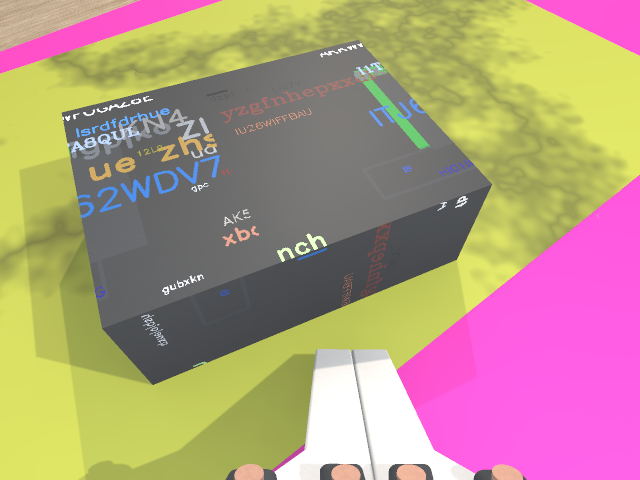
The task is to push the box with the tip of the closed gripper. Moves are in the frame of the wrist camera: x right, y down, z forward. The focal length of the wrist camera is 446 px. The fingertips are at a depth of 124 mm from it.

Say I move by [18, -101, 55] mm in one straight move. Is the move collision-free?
No.

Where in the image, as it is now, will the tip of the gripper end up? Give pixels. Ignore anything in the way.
[385, 75]

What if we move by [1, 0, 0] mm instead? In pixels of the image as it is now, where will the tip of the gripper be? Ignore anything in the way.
[355, 365]

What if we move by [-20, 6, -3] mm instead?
[277, 389]

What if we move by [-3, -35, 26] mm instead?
[336, 240]
